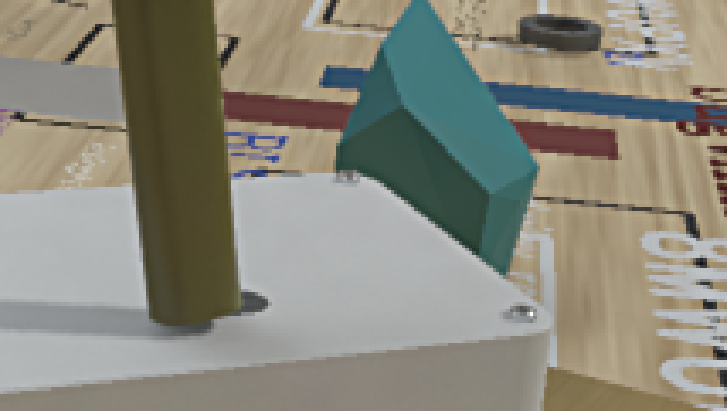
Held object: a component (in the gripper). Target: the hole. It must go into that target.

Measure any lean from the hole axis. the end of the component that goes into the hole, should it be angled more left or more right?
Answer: left
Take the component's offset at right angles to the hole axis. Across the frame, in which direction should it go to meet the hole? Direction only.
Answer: right
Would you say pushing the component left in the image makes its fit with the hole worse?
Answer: Yes
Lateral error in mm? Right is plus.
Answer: -4.0 mm
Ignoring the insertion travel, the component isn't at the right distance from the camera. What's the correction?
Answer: Move it farther from the camera.
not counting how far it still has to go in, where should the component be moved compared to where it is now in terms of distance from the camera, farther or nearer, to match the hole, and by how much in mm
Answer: farther, 9.2 mm
